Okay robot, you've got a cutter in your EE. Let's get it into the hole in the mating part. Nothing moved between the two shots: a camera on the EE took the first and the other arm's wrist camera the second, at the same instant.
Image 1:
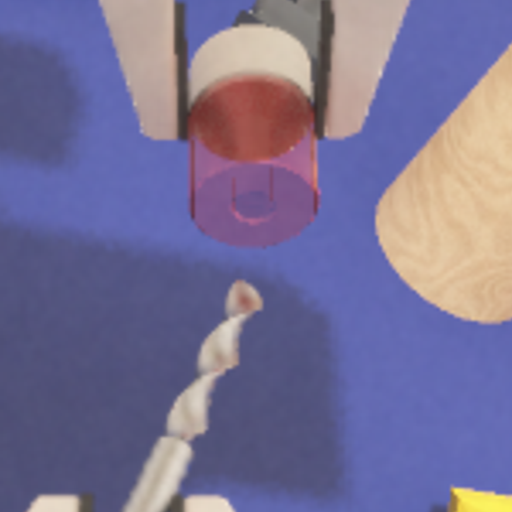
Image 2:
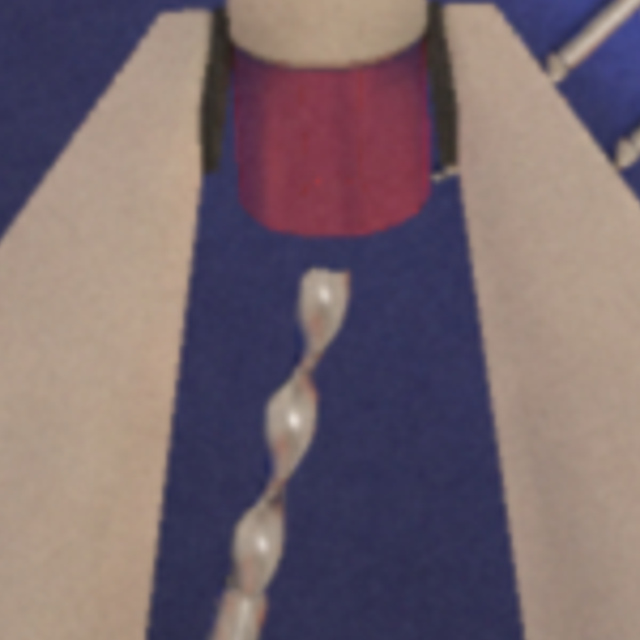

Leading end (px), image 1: [248, 293]
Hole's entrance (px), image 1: [253, 207]
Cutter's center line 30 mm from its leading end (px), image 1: [172, 454]
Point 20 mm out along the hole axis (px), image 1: [257, 340]
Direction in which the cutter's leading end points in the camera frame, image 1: [0.32, -0.66, 0.68]
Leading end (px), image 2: [329, 268]
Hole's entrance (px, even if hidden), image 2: [334, 194]
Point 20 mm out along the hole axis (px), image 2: [342, 400]
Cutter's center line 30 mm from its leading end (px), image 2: [244, 592]
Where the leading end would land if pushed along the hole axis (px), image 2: [326, 170]
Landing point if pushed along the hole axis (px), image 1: [247, 233]
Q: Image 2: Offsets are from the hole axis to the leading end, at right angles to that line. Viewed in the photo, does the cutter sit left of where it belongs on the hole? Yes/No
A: Yes
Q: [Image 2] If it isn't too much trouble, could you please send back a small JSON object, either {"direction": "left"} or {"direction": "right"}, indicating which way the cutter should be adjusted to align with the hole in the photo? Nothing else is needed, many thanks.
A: {"direction": "right"}
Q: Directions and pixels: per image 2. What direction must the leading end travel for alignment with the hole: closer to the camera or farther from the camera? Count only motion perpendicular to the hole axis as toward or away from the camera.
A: Closer
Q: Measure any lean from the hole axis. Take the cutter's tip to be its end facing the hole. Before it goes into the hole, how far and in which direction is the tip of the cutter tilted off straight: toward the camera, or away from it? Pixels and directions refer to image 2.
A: 16° away from the camera
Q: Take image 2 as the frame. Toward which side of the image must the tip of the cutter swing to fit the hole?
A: Left
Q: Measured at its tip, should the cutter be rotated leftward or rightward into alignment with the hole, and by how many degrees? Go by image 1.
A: Leftward, 16°
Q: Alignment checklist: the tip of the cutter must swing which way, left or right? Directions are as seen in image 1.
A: left
